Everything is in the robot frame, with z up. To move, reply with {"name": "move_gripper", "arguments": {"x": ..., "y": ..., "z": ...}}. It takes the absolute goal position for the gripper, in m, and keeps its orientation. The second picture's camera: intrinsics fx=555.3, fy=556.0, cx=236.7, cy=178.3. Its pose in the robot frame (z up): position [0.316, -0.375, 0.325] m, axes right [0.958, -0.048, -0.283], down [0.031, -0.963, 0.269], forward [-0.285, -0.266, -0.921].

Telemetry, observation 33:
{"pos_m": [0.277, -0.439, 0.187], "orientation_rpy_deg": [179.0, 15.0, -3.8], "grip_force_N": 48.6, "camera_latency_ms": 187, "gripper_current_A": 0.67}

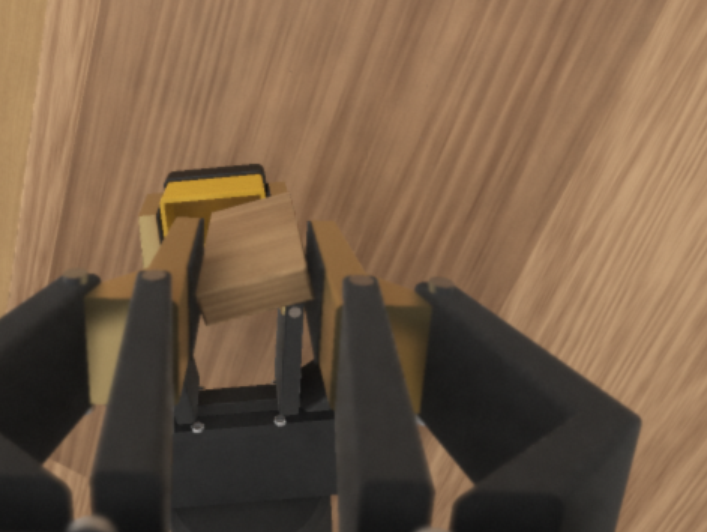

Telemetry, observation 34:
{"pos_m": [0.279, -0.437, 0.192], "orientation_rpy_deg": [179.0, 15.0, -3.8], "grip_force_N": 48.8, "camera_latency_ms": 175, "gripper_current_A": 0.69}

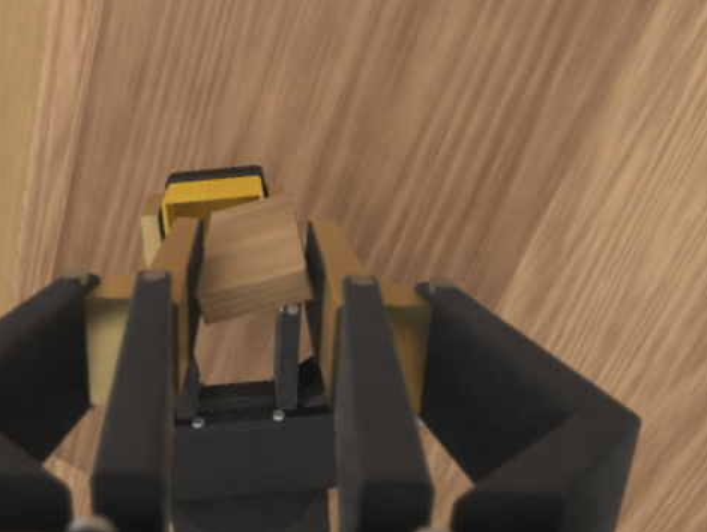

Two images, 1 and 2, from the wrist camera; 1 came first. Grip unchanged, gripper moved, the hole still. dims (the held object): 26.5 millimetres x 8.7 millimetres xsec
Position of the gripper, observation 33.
[0.277, -0.439, 0.187]
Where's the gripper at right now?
[0.279, -0.437, 0.192]
